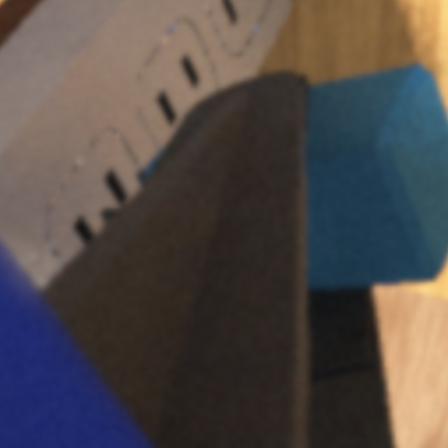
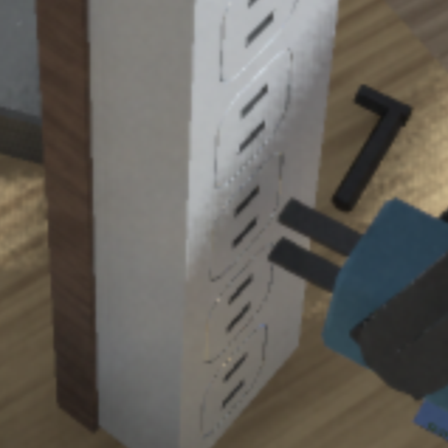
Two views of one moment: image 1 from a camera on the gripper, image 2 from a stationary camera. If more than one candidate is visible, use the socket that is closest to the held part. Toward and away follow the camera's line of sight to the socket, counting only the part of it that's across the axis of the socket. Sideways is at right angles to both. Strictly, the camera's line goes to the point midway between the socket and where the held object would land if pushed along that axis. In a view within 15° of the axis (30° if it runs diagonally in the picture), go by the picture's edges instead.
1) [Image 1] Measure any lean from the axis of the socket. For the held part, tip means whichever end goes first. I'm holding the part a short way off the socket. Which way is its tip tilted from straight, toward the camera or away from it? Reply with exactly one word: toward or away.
away
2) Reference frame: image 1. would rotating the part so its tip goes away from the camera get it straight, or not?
no
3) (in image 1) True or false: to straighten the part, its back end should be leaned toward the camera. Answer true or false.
false
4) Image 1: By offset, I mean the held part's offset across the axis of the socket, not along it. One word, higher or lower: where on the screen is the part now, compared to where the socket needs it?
higher
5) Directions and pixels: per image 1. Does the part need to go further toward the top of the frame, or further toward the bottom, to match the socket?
Further toward the bottom
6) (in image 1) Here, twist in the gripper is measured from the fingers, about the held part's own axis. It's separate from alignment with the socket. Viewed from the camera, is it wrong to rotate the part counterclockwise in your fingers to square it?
Yes
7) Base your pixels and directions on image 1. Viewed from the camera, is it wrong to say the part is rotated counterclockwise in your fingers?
No
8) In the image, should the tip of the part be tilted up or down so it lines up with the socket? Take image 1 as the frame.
up
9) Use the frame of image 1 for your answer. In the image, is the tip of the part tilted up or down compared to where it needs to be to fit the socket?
down
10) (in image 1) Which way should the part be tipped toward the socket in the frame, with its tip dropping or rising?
rising
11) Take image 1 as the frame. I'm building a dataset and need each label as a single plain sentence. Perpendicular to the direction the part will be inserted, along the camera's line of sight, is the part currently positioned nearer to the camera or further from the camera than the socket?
It is positioned nearer to the camera.
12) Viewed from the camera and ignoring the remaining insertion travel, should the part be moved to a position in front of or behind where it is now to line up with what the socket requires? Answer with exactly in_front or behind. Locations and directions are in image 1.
behind
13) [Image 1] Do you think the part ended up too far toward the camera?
Yes
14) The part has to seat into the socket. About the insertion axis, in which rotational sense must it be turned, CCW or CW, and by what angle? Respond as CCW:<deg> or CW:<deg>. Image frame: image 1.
CCW:11
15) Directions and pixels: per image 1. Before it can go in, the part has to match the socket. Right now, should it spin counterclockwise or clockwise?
counterclockwise
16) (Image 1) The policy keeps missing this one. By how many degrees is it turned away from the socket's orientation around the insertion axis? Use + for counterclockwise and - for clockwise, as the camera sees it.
-11°
